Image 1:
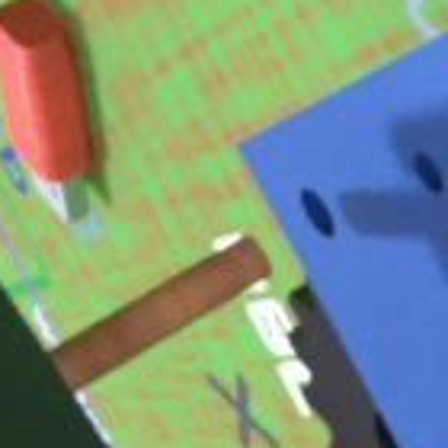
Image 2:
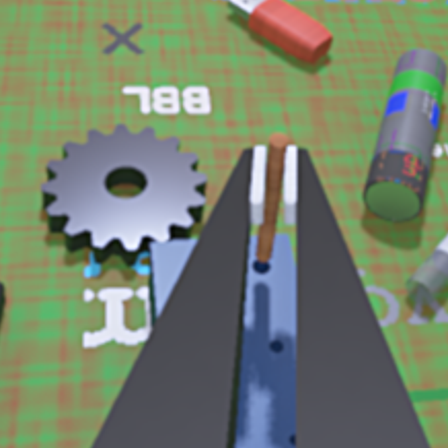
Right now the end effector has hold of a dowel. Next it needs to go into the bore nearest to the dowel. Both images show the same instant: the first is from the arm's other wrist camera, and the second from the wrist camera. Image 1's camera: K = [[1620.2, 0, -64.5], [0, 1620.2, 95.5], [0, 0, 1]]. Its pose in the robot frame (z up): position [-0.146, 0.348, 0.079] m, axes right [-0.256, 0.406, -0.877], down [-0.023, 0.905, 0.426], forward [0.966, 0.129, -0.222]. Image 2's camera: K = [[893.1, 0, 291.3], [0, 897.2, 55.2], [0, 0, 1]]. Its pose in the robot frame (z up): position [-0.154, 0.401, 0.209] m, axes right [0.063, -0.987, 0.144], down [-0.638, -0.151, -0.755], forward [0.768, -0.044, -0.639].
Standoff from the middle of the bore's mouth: 0.0078 m
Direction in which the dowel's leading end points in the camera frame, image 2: [-0.10, 0.76, 0.64]
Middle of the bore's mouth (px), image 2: [261, 266]
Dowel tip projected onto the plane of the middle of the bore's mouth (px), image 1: [330, 216]
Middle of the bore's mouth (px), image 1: [317, 212]
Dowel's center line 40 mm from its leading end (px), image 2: [278, 142]
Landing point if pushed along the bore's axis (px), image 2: [259, 273]
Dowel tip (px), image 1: [257, 255]
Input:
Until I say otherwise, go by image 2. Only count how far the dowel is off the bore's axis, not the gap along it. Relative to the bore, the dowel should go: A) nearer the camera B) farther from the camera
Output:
B
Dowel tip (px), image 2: [263, 254]
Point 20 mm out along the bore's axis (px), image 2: [271, 216]
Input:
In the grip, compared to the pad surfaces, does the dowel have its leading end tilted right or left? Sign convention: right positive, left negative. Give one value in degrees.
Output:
-6.2
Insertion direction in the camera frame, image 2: [-0.14, 0.76, 0.64]
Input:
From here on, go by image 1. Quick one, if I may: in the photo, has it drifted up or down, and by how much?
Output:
Down, 0.8 mm
